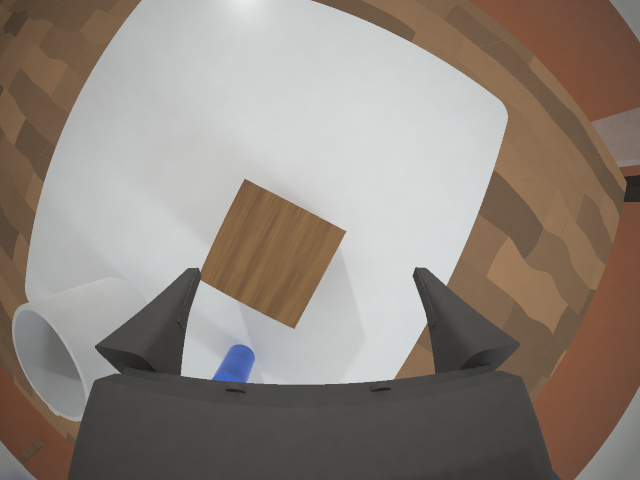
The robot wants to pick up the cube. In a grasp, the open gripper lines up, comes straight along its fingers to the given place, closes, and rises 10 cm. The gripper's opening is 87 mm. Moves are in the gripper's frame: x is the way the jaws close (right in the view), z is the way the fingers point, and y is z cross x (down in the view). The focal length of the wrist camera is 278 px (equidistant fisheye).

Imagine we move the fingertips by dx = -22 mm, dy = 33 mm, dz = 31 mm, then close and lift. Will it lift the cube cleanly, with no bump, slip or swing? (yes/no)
yes

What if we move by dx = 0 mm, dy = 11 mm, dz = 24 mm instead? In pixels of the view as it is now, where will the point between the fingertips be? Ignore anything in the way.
[307, 253]
